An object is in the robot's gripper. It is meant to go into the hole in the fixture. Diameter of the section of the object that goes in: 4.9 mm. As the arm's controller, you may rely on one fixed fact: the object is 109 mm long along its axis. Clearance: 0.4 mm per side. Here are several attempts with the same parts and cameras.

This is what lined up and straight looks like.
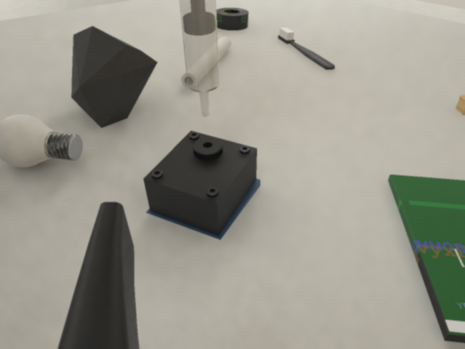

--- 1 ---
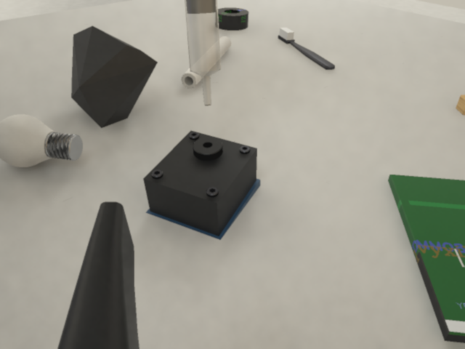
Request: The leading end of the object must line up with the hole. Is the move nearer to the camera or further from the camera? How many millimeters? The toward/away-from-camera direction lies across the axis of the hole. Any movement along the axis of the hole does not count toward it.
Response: Nearer, 3.2 mm
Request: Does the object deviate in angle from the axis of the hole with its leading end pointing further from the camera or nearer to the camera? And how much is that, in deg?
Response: Nearer, 21°
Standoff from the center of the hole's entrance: 24.2 mm

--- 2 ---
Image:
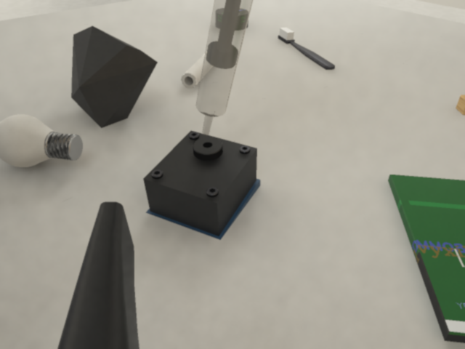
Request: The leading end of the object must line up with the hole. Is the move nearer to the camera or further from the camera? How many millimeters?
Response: Nearer, 1.0 mm
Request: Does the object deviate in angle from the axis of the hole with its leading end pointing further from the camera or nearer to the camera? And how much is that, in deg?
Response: Further, 7°
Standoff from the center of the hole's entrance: 7.5 mm

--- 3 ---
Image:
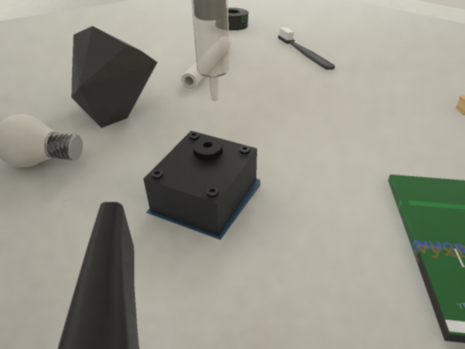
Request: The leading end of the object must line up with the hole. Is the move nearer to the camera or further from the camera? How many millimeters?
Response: Nearer, 4.2 mm
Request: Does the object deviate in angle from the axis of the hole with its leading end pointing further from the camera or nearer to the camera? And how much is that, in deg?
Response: Further, 4°
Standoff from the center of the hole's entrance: 26.9 mm

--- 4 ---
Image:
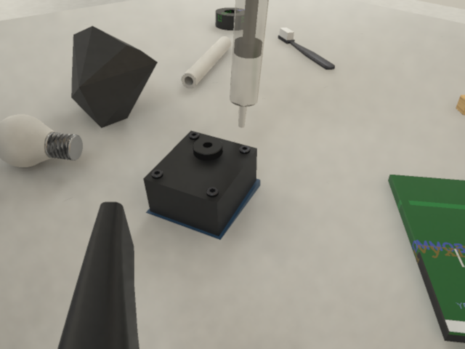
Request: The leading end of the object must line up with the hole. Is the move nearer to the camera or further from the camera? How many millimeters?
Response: Nearer, 18.0 mm
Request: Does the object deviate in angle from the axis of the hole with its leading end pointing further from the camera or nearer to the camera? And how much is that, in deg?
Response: 0°
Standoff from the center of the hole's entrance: 0.3 mm

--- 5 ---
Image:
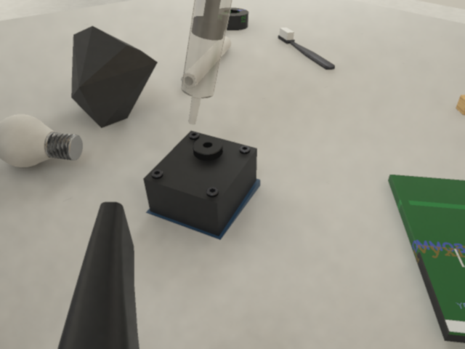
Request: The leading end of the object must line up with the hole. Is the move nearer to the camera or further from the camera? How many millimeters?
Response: Further, 8.1 mm
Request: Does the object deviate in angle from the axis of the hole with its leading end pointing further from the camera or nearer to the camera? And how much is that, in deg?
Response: Nearer, 4°
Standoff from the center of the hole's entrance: 20.8 mm

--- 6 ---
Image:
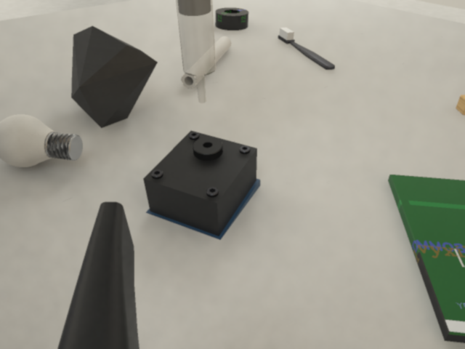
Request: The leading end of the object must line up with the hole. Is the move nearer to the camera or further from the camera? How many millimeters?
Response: Further, 0.3 mm
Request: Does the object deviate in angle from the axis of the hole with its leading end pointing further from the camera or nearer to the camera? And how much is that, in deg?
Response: Nearer, 1°
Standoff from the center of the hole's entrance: 28.7 mm

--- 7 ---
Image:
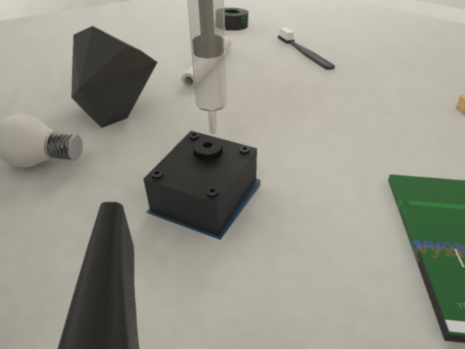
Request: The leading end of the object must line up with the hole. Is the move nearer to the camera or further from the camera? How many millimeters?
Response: Further, 0.8 mm
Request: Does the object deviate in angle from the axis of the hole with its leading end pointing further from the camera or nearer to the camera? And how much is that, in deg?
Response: 0°
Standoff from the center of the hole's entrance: 9.2 mm
